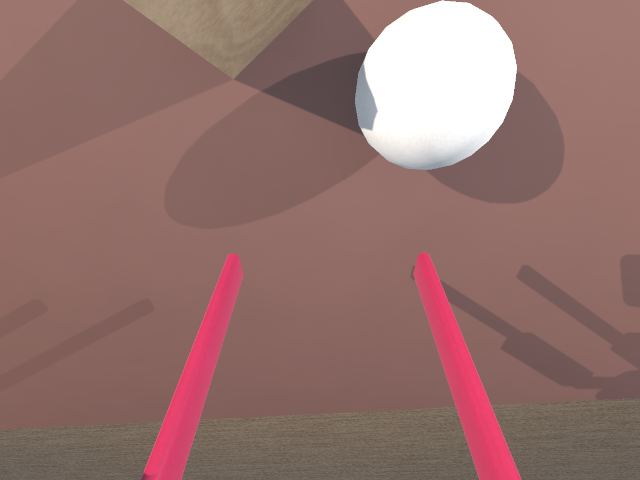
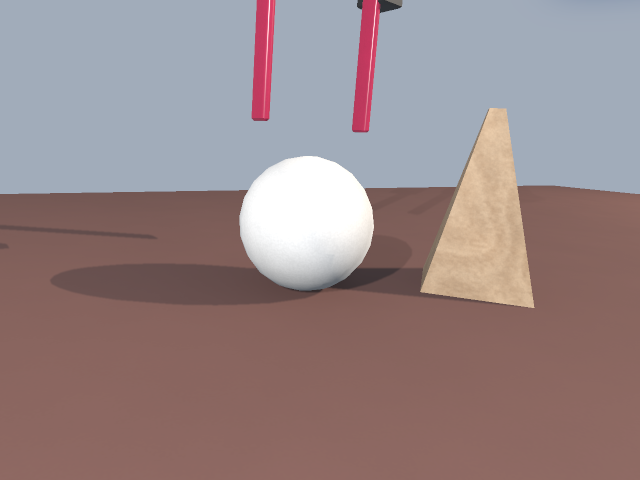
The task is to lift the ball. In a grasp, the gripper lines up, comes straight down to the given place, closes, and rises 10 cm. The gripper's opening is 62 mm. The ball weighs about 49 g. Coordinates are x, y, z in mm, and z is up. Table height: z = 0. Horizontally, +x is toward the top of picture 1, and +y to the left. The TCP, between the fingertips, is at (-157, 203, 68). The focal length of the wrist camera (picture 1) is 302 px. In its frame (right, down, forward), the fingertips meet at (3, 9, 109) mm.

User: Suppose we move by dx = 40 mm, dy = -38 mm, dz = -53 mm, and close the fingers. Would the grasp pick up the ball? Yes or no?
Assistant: Yes
